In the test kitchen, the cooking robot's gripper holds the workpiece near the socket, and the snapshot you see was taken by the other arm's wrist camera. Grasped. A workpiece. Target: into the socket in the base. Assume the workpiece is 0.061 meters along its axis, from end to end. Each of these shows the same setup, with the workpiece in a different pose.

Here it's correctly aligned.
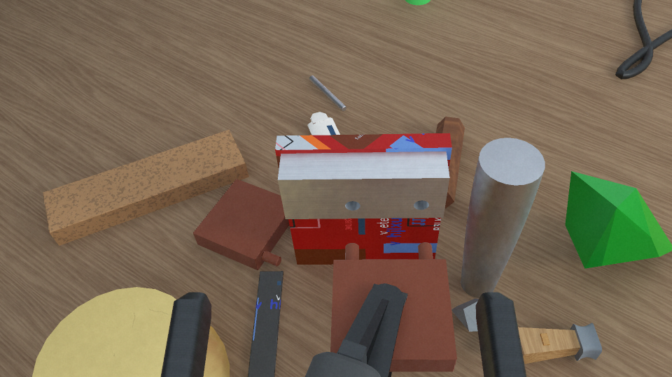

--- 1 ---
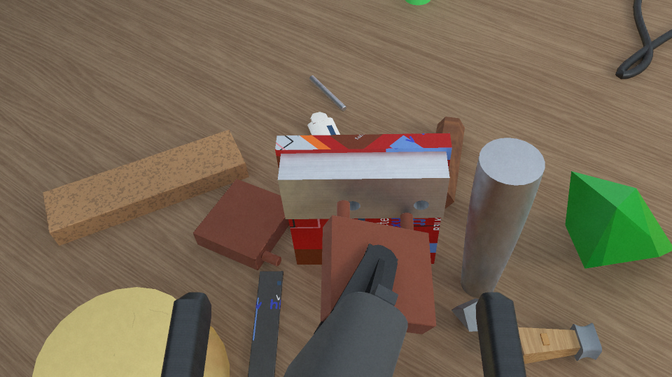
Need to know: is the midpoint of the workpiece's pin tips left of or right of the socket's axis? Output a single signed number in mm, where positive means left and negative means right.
5.9
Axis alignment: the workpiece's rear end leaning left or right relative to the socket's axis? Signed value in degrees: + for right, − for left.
0
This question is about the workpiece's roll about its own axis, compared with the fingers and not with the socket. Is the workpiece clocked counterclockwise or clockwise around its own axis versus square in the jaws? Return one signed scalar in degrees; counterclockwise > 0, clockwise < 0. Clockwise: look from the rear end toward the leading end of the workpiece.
0
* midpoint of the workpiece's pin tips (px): [375, 209]
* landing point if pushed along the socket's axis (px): [375, 205]
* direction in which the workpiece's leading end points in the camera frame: [0.00, -0.86, 0.52]

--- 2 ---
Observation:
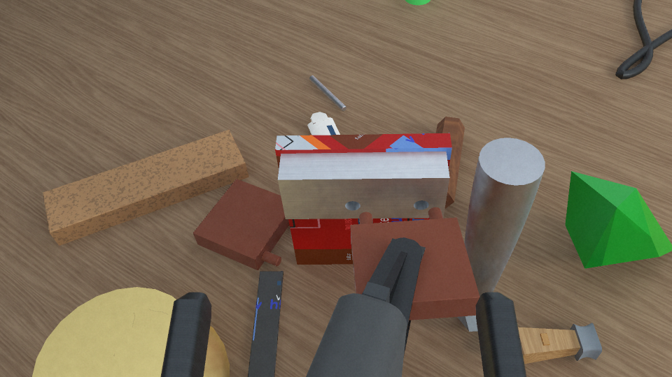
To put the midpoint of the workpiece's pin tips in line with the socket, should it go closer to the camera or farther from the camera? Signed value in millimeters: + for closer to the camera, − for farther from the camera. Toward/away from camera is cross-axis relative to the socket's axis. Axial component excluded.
1.0
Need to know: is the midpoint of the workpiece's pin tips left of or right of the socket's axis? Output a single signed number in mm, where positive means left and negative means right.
-6.5
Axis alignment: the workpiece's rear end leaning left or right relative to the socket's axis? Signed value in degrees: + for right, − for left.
5
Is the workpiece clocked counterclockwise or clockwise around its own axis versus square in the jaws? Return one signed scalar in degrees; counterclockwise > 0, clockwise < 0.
0
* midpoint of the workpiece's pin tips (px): [400, 213]
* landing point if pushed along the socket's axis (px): [399, 206]
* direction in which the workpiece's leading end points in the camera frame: [-0.06, -0.67, 0.74]

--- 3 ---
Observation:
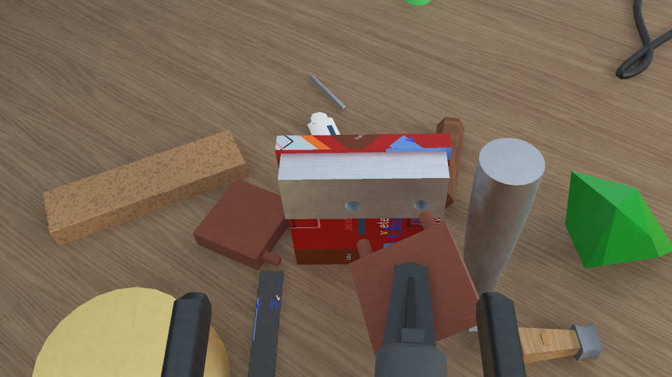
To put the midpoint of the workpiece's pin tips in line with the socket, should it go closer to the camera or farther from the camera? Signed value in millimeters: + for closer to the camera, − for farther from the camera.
5.7
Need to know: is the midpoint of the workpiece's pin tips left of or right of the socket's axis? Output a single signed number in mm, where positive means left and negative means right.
-2.8
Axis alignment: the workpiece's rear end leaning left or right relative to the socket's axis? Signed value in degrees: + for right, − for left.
14
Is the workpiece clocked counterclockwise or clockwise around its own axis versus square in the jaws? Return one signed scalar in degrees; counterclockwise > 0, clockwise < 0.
22
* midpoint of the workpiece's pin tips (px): [393, 228]
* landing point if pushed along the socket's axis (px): [392, 211]
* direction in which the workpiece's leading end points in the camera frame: [-0.24, -0.78, 0.58]

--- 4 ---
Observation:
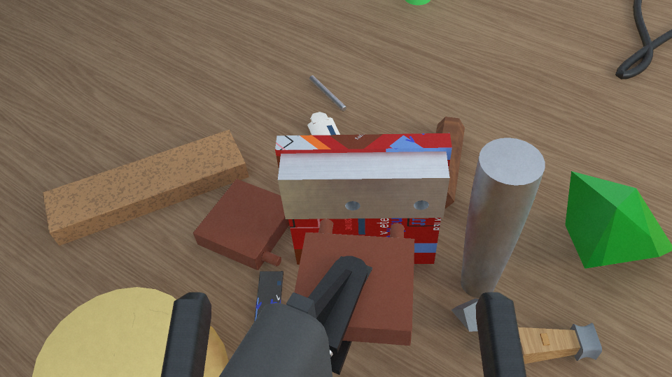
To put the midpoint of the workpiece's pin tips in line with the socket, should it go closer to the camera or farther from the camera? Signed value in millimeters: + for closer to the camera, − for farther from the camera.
-1.8
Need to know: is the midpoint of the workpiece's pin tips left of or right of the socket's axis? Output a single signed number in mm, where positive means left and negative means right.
12.8
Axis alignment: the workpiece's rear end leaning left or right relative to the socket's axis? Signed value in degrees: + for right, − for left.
-5
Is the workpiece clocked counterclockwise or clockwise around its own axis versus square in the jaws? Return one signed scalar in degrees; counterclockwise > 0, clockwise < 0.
0
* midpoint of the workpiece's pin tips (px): [361, 224]
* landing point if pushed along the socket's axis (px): [361, 203]
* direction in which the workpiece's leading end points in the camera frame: [0.10, -0.74, 0.67]

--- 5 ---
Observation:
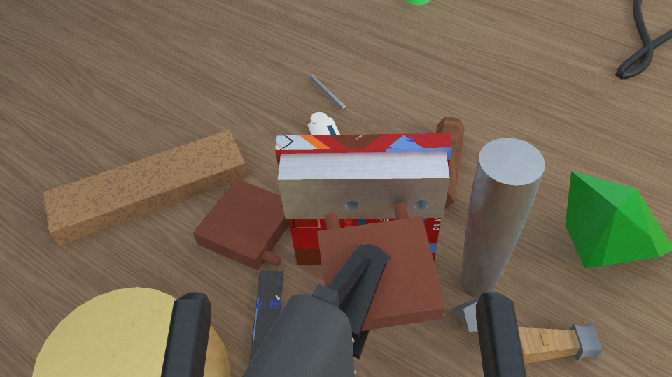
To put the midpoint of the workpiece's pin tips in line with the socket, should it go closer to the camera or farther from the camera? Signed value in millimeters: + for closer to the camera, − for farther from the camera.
-0.7
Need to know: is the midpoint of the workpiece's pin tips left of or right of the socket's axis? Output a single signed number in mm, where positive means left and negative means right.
10.9
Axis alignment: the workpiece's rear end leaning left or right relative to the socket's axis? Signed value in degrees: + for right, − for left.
9
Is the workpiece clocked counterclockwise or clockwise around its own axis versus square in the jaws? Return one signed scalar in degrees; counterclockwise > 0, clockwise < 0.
0
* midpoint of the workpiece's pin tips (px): [365, 210]
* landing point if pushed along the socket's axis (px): [365, 205]
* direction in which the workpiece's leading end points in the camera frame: [-0.14, -0.81, 0.56]

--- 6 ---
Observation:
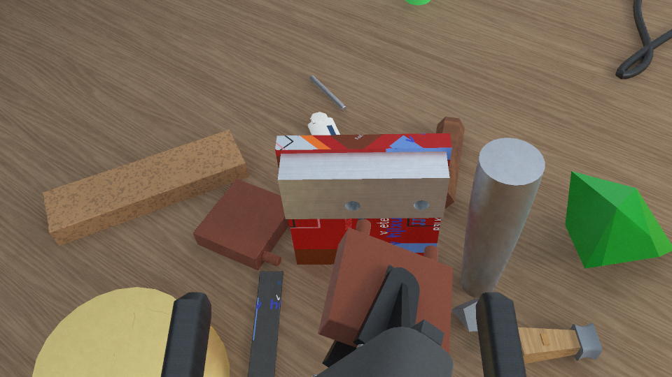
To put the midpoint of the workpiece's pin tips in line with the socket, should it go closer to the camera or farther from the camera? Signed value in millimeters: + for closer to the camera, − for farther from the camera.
-7.3
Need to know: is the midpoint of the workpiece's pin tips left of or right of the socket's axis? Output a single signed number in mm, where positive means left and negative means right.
-4.9
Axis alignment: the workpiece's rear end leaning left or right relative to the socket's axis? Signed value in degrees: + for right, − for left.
-8
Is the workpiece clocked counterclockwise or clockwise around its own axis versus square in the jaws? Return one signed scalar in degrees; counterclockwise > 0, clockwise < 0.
11
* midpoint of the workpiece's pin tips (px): [398, 236]
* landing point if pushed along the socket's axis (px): [396, 196]
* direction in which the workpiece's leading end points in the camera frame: [0.17, -0.69, 0.70]

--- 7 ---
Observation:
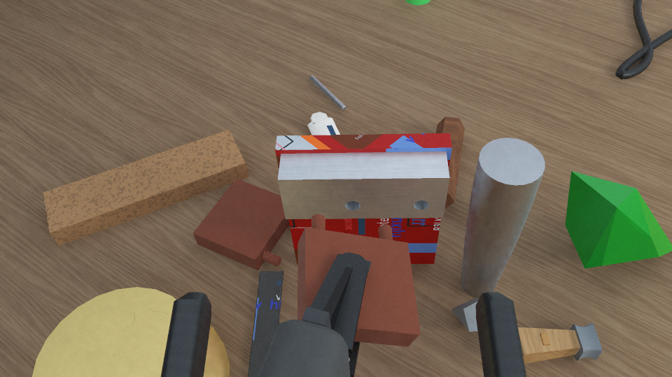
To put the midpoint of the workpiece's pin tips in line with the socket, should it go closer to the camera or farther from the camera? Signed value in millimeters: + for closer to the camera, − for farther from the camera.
-2.0
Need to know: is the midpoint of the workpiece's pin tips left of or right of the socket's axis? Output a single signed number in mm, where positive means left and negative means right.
17.8
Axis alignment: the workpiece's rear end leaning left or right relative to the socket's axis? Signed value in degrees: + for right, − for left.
4
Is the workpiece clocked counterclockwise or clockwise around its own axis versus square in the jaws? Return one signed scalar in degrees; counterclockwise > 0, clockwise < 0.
-20
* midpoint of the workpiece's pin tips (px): [352, 222]
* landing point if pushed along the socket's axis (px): [352, 203]
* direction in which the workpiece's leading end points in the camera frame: [-0.04, -0.78, 0.63]
